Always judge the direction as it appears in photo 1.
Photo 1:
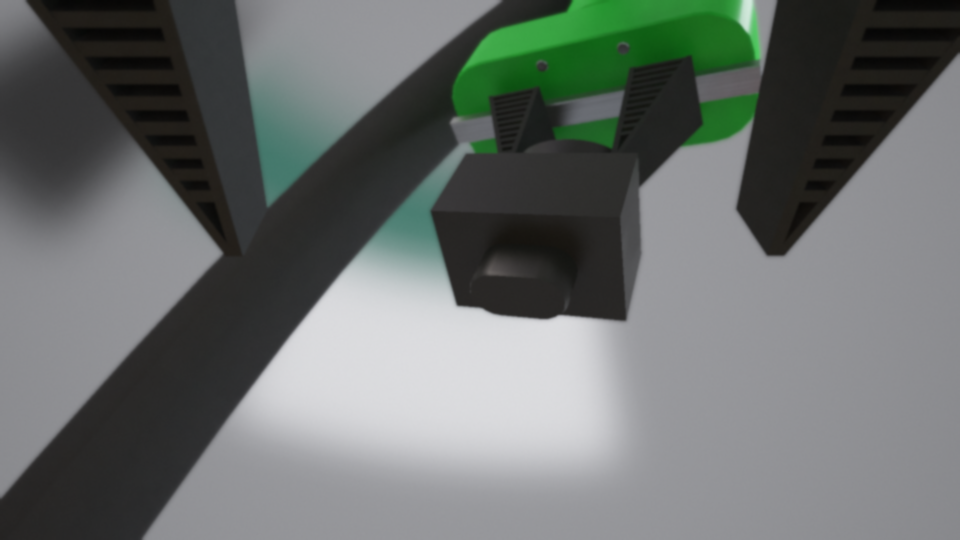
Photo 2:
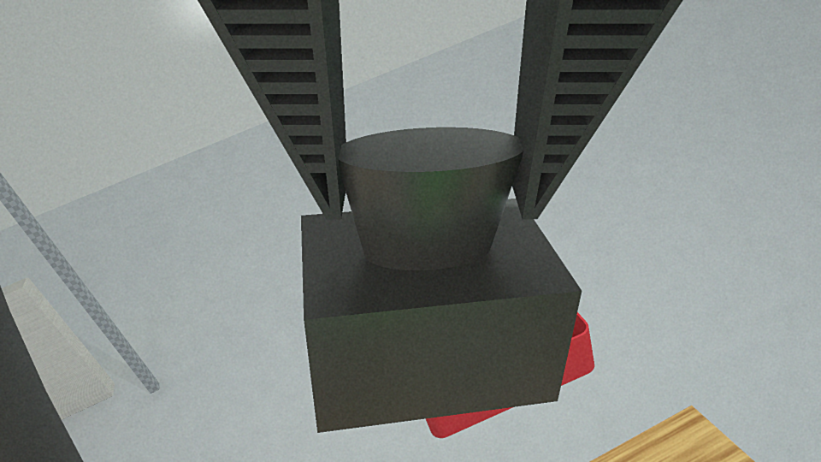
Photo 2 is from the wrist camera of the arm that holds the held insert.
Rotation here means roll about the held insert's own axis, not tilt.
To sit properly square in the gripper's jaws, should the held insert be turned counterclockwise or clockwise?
Counterclockwise
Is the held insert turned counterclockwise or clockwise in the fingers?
Clockwise
